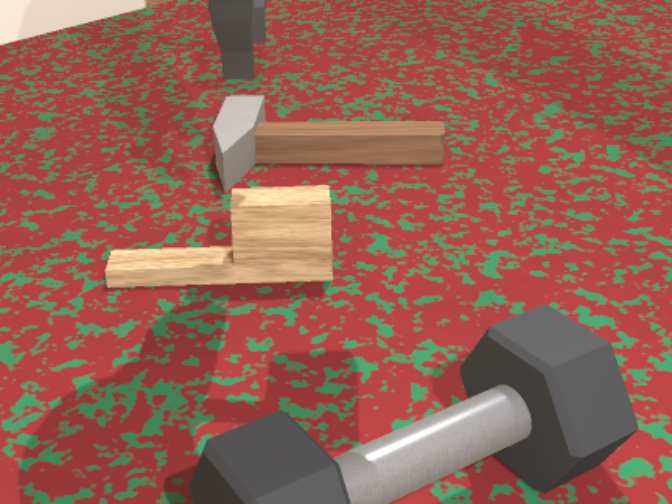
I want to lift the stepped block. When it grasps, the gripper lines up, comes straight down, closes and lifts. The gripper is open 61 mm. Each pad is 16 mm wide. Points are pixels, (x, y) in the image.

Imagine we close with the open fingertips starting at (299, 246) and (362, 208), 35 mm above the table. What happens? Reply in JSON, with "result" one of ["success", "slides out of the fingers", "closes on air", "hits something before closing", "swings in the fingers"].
{"result": "slides out of the fingers"}
